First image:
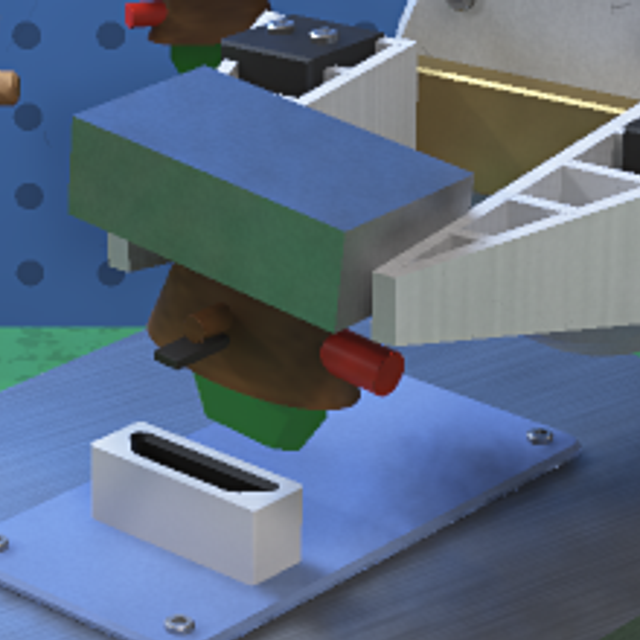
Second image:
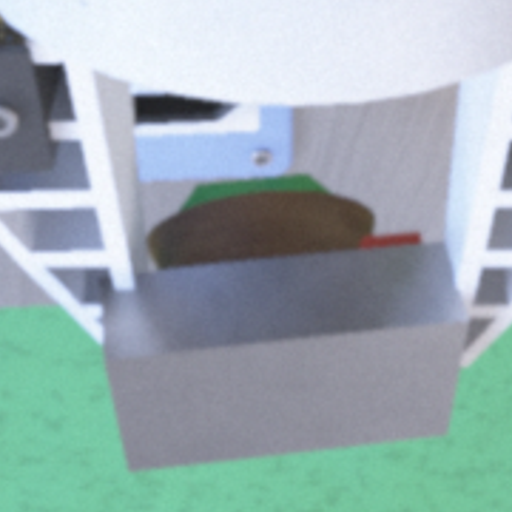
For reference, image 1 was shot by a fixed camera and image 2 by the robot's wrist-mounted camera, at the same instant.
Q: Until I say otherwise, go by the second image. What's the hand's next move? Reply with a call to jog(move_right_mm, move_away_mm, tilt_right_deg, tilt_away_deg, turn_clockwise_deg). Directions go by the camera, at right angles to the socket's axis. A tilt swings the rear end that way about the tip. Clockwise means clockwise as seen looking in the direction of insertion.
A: jog(-14.5, -5.4, -5, 0, 0)
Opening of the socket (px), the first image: (195, 464)
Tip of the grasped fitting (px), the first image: (245, 429)
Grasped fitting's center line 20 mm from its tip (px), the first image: (257, 294)
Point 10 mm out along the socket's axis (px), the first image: (196, 399)
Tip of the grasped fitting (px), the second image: (252, 184)
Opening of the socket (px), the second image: (159, 108)
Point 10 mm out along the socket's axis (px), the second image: (157, 150)
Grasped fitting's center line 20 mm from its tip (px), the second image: (269, 281)
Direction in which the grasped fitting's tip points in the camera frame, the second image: [-0.14, -0.80, 0.58]
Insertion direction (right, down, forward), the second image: [-0.06, -0.80, 0.59]
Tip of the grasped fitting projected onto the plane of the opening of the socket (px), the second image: (250, 133)
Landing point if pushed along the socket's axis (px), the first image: (243, 510)
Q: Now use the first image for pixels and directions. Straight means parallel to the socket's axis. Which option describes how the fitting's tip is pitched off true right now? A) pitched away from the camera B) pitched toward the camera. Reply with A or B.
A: A
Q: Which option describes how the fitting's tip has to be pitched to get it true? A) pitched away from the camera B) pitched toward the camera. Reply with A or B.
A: B
